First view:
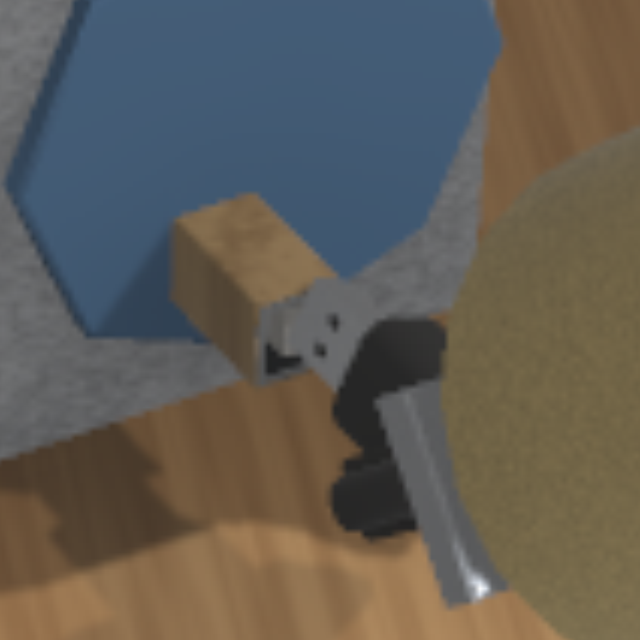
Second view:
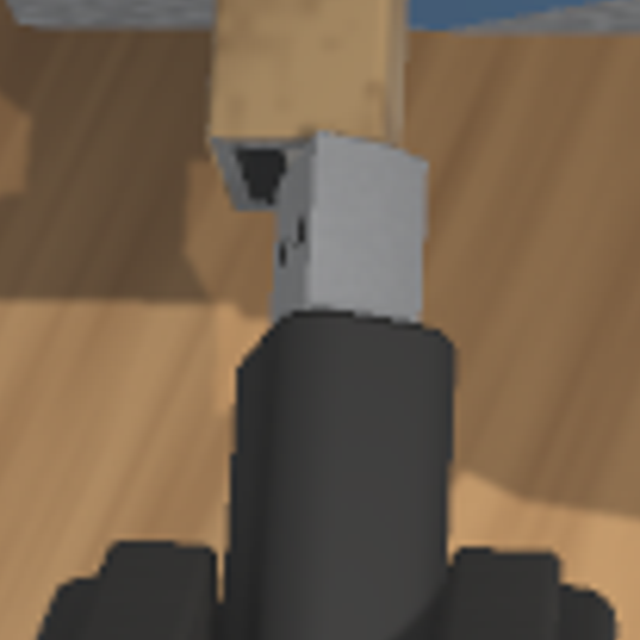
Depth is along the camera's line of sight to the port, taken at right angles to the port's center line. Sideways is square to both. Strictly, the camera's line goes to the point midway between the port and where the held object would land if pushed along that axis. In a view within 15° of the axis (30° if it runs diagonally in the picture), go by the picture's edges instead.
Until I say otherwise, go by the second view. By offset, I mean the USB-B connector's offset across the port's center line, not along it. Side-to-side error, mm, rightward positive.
3.0 mm
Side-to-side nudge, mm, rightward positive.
-3.0 mm
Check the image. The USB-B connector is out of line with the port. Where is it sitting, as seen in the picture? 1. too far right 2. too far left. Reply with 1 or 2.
1
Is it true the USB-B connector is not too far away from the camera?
Yes
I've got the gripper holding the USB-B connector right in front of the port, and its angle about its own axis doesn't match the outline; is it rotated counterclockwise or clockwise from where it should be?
It's rotated 24° clockwise from where it should be.
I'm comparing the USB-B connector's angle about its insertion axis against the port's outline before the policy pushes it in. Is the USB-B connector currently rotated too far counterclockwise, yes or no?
No.
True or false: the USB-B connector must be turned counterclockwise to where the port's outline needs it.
True
